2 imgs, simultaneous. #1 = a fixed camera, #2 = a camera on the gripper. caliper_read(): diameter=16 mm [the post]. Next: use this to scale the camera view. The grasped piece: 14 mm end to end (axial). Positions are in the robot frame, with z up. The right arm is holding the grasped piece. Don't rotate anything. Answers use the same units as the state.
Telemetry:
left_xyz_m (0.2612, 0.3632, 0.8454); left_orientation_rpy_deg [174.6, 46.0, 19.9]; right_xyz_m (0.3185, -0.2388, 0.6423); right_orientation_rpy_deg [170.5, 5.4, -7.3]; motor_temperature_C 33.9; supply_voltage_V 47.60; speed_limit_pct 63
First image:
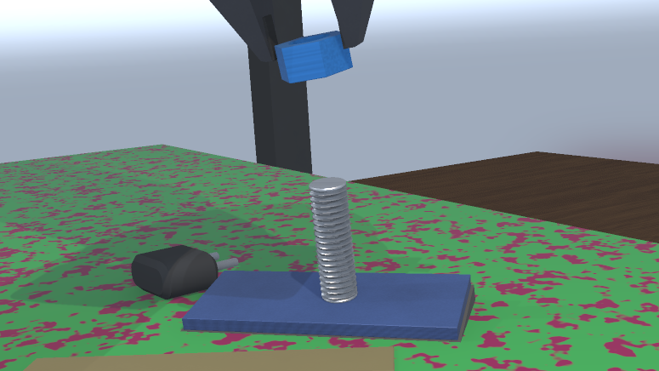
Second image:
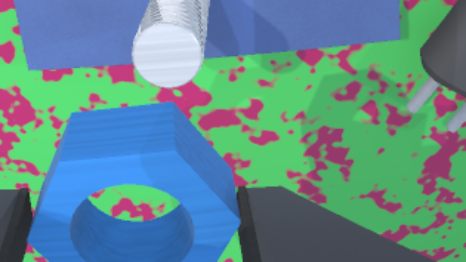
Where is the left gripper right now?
(0.2612, 0.3632, 0.8454)

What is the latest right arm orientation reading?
[170.5, 5.4, -7.3]
